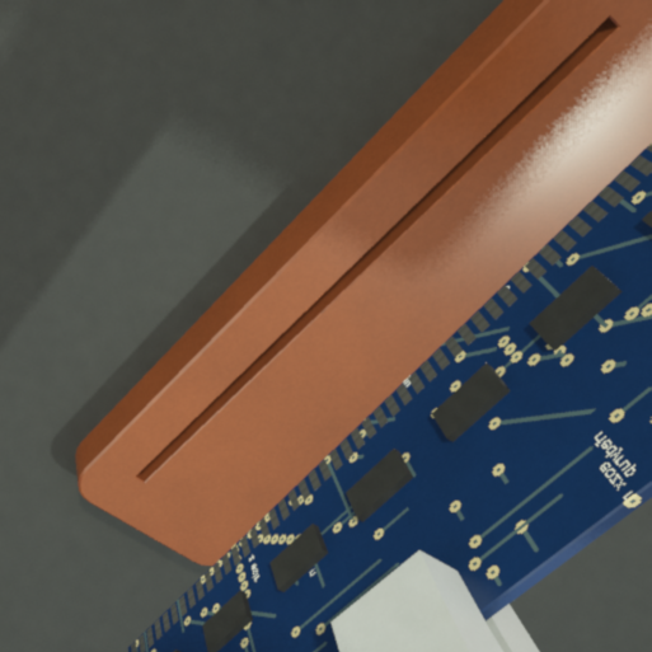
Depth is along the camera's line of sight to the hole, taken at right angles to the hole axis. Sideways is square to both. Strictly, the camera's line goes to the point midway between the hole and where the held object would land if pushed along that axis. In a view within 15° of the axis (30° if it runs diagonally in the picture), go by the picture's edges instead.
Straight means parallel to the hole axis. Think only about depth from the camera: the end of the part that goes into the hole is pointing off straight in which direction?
Away from the camera
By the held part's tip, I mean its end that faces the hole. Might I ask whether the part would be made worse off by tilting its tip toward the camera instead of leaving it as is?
No
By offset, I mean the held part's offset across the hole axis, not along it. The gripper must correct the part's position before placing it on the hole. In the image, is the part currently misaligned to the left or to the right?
To the left
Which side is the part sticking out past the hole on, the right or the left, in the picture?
left
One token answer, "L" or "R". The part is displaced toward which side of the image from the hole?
L
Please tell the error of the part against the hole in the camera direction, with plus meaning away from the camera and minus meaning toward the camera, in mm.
-5.7 mm
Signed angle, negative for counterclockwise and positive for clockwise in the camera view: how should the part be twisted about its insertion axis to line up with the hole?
4°
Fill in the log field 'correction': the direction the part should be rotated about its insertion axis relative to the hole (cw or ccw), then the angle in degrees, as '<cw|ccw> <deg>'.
cw 4
